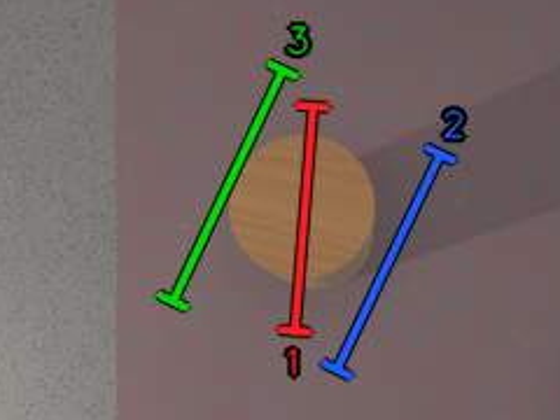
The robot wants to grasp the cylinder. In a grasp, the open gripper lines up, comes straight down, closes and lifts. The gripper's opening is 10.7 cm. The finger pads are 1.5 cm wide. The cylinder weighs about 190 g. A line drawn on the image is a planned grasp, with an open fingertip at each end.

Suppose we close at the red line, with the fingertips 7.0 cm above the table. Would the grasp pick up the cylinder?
Yes.
